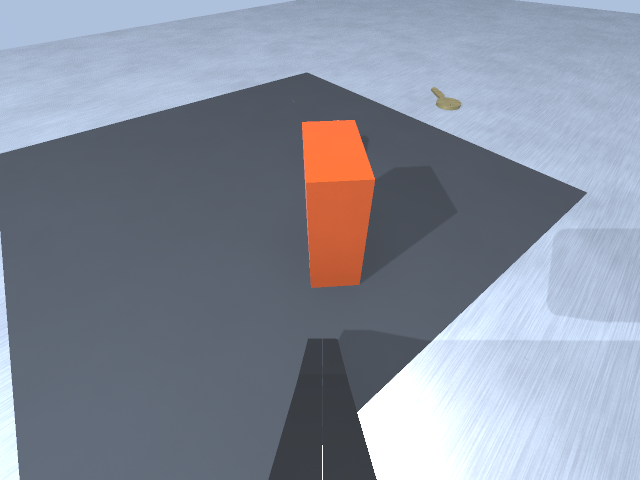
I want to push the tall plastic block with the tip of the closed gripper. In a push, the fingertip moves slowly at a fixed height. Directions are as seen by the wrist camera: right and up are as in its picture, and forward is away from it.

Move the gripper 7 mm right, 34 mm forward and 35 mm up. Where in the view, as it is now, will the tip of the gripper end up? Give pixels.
(334, 269)

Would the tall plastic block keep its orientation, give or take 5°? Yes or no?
Yes

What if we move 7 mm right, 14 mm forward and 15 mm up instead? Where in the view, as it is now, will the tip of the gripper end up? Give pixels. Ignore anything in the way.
(337, 315)

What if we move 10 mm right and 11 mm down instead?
(345, 381)

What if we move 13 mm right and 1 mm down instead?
(353, 360)

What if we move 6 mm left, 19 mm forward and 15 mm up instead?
(311, 312)
